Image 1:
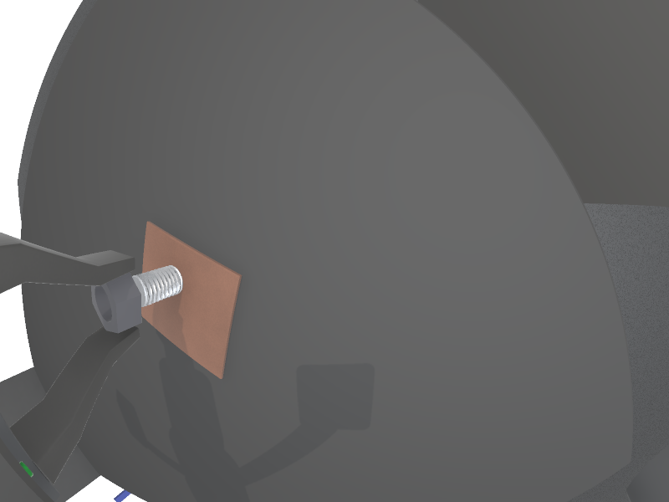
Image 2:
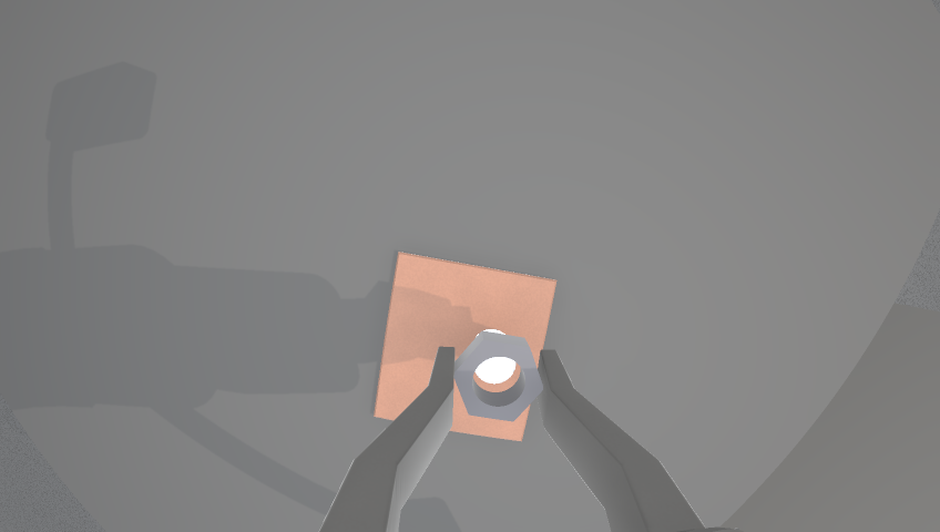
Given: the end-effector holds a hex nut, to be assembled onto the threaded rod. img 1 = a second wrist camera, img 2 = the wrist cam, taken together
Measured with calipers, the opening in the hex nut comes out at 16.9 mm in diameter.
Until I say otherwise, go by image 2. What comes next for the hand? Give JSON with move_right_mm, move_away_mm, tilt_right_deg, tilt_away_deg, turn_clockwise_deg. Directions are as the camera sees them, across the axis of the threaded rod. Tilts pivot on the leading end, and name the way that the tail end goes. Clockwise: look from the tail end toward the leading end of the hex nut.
{"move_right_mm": -0.1, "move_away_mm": -0.2, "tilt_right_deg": 0, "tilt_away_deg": 0, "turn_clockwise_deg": 0}

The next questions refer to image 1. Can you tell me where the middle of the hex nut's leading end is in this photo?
[126, 295]

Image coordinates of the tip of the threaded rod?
[137, 291]

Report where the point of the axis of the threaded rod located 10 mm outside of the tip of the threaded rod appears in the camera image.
[120, 297]

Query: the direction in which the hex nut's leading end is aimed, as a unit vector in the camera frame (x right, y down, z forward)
[0.30, -0.16, 0.94]

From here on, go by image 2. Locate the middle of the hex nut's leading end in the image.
[496, 369]

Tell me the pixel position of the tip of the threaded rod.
[494, 364]

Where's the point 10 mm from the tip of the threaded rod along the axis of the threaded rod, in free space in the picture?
[496, 372]

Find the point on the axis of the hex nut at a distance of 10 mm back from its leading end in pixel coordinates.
[498, 378]

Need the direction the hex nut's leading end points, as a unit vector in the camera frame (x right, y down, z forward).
[-0.01, -0.07, 1.00]

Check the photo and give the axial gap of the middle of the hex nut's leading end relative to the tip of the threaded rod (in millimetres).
6 mm

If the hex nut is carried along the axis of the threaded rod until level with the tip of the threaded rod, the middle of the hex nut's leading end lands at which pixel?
[495, 364]

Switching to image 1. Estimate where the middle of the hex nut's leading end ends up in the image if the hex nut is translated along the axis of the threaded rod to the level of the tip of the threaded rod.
[137, 291]
